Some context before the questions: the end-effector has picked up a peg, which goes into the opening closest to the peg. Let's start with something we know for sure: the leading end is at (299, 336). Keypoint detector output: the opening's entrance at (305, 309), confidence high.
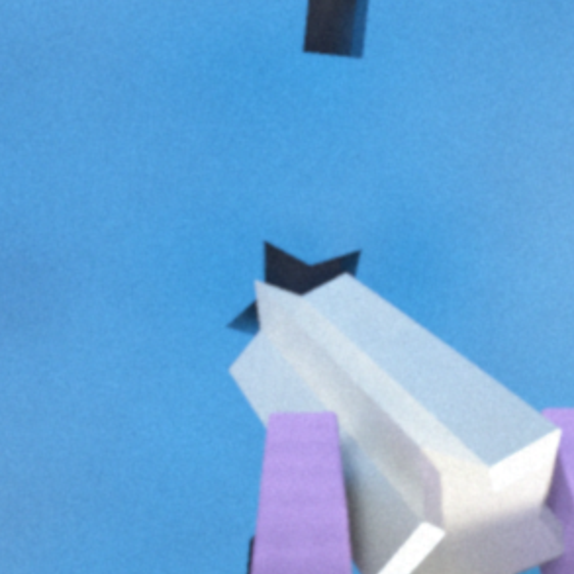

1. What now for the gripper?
Swing the peg's rear end 14° to the left, pivoting on its leading end. Roll it 7° clockwise, as seen from its rear end. Shift the peg 1.5 mm to the right and 2.2 mm toward the bottom of the picture. Then slide it straight in.
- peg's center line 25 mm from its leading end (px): (365, 405)
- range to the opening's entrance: 14.2 cm
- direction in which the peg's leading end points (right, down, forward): [-0.26, -0.40, 0.88]
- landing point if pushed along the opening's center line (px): (295, 295)
